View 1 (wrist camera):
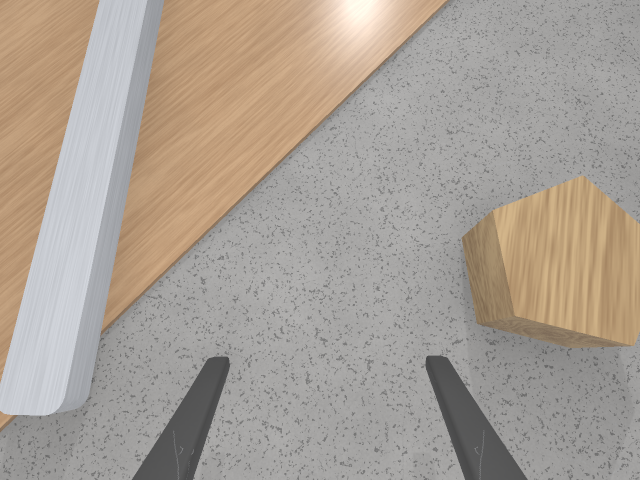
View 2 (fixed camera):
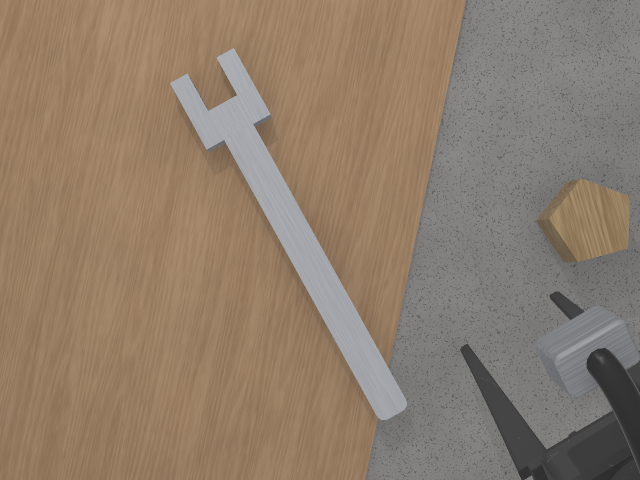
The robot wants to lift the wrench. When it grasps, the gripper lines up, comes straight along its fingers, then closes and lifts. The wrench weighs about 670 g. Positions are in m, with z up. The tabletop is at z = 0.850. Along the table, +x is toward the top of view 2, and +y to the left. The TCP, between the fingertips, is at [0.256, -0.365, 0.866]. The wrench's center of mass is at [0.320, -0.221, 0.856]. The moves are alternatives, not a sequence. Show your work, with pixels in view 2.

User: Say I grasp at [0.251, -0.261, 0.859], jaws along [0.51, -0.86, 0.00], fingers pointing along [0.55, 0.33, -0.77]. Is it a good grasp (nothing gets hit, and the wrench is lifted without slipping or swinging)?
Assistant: Open fingertips: [310, 351] and [390, 304]
Their height above the table: 0.009 m
Way in: clear.
The fingers overlap it by 0.007 m from their tips.
Width at the pads: 0.021 m
Once gripped, the pads press on it head-on.
Weight: about 670 g
Center of mass: [289, 223]
That's more twist than the pads can resist.
Answer: No

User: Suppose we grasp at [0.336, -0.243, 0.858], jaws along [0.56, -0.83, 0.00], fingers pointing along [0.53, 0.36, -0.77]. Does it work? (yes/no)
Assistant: Open fingertips: [284, 226] and [361, 173]
Their height above the table: 0.008 m
Way in: a finger hits the wrench at [288, 234].
Answer: no

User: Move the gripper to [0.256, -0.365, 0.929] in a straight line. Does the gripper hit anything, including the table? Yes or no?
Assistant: Path of the gripper's tip: [509, 321] to [536, 330]
Height above the table: 0.016 m to 0.079 m
Nothing is in the way.
Answer: No
